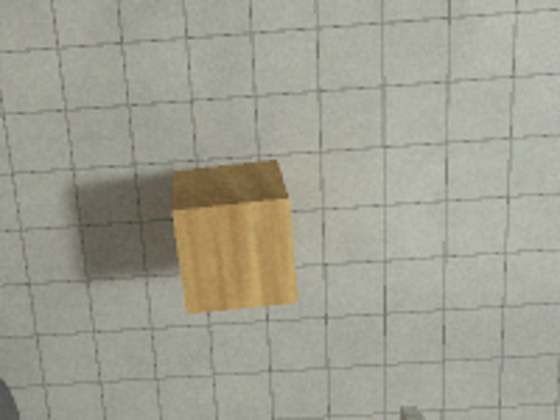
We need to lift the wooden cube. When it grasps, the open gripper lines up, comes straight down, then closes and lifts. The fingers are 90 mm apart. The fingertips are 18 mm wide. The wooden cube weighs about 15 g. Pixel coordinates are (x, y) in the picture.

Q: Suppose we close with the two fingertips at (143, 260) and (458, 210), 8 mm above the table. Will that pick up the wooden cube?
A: Yes
